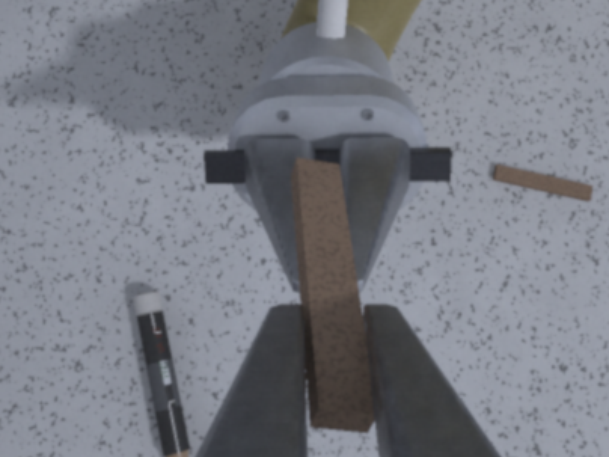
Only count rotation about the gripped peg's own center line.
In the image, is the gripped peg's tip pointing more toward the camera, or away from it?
Away
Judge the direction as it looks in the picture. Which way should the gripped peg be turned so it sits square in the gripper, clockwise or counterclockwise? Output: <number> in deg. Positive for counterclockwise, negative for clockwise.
+14.0
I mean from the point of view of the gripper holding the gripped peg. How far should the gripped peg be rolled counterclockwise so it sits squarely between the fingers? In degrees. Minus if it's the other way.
+14.0
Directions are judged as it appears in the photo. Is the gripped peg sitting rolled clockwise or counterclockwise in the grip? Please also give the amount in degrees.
Clockwise, 14.0 degrees
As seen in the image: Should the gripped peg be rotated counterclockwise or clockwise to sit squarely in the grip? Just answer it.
Counterclockwise
